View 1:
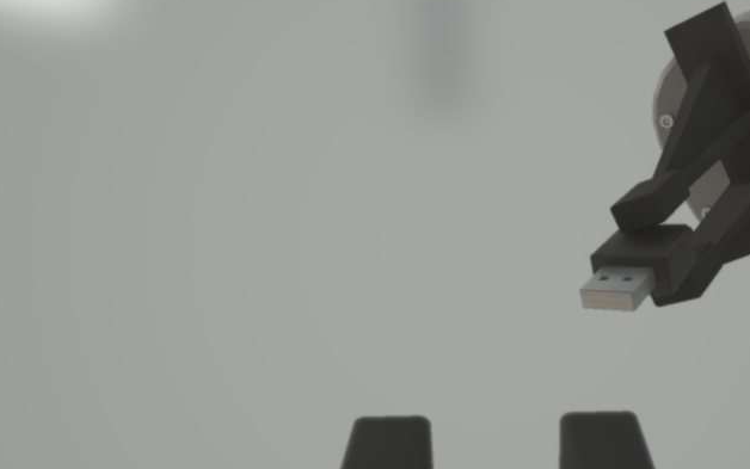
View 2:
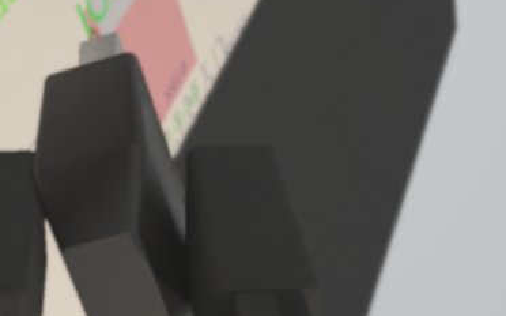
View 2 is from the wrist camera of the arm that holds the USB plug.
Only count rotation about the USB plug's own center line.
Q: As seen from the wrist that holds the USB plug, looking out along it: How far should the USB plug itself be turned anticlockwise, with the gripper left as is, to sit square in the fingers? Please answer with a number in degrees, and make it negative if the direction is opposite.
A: -16
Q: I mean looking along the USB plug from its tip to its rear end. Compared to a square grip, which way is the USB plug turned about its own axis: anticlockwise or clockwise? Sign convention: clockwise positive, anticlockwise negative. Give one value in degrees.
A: 16
